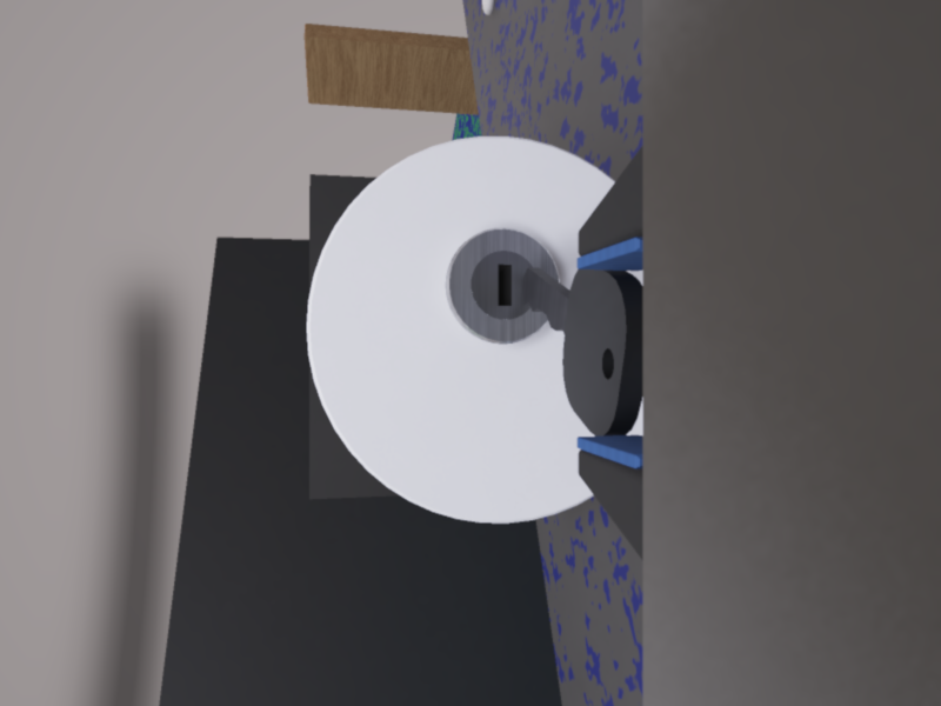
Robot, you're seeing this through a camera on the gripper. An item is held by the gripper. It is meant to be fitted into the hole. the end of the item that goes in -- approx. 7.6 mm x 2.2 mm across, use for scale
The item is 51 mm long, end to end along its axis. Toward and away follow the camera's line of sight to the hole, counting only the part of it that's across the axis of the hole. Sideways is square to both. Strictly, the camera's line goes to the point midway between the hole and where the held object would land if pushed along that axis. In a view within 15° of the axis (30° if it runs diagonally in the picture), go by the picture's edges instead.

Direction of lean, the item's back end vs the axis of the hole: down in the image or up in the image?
down

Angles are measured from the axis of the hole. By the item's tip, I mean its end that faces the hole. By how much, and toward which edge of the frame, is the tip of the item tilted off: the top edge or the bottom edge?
18° toward the top edge

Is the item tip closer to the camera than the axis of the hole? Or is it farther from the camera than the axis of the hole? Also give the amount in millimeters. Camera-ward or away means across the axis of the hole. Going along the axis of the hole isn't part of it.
4 mm farther

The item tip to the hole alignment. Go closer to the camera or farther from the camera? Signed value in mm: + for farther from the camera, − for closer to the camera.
-4

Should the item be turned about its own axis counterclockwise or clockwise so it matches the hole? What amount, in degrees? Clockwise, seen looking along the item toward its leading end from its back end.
0°

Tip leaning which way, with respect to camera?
Away from the camera.
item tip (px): (527, 283)
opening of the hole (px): (504, 285)
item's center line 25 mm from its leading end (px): (567, 318)
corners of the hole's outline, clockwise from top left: (497, 264), (511, 264), (511, 306), (498, 305)
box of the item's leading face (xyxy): [521, 277, 533, 289]
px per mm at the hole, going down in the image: 5.1
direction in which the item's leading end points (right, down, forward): [-0.17, -0.32, 0.93]
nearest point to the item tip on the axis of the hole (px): (506, 284)
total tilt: 20°
